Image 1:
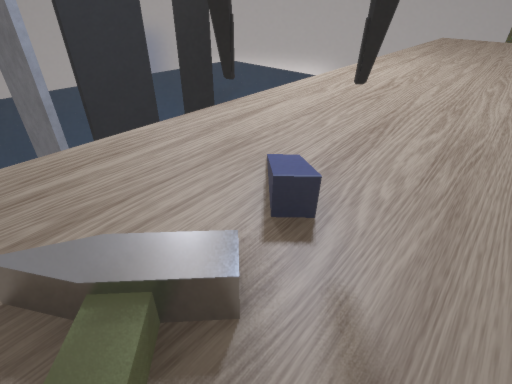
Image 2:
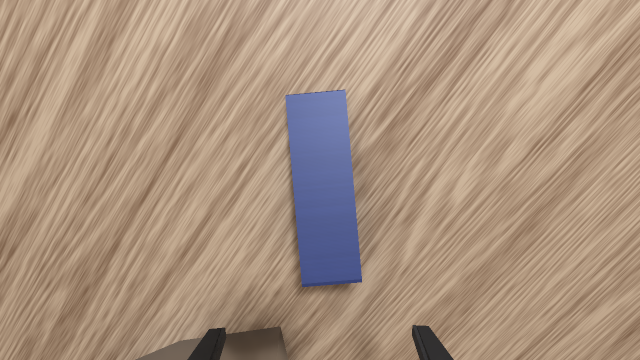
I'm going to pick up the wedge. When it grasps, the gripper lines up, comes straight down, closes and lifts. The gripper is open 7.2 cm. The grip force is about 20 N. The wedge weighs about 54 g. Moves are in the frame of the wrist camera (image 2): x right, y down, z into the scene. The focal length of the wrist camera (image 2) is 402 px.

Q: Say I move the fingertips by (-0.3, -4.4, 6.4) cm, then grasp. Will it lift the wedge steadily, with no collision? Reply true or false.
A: true
